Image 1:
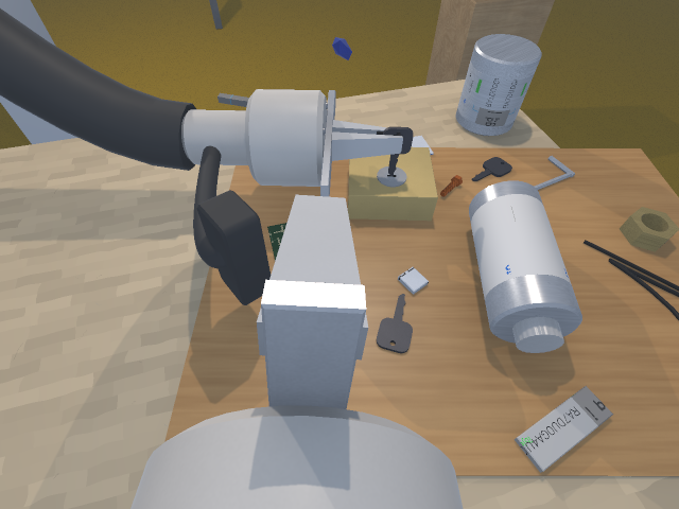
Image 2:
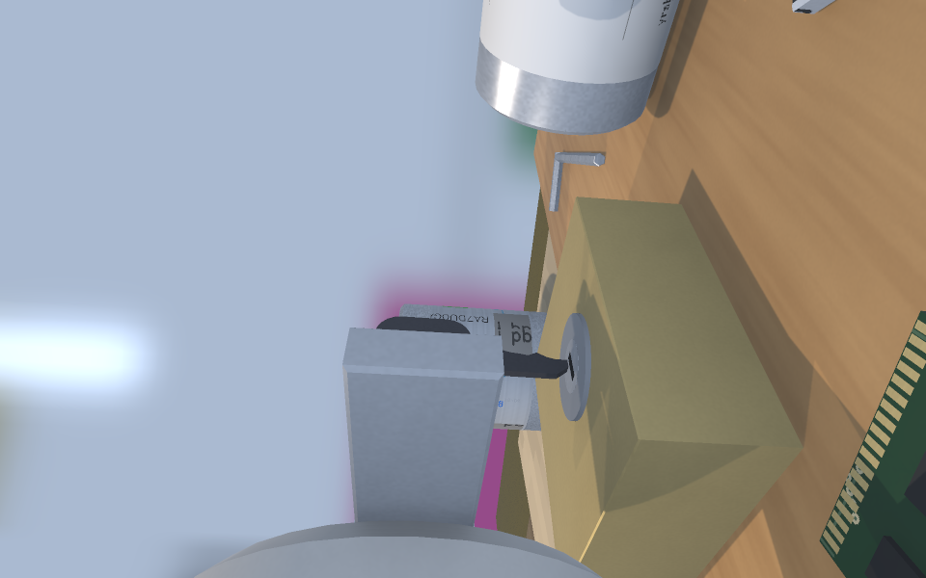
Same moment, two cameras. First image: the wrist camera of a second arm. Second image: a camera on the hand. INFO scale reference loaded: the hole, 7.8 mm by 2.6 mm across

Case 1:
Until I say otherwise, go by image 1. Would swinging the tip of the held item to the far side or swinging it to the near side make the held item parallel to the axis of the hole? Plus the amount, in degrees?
0 degrees
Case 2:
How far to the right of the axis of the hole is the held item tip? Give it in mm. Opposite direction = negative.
-0.1
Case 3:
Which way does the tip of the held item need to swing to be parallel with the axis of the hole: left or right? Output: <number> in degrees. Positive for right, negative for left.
0
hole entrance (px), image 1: x=391, y=175
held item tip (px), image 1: x=391, y=175
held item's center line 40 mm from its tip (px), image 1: x=397, y=135
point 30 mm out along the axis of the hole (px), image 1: x=396, y=147
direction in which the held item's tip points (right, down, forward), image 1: [-0.01, 0.61, 0.79]
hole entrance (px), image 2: x=571, y=366
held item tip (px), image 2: x=567, y=365
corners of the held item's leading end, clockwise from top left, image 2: x=567, y=359, x=568, y=366, x=566, y=371, x=565, y=365
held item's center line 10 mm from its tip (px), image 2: x=526, y=363
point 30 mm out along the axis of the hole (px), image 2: x=448, y=359
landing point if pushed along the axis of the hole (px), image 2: x=571, y=366
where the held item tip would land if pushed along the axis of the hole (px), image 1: x=391, y=176
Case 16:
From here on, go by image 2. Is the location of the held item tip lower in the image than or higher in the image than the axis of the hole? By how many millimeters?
0.0 mm
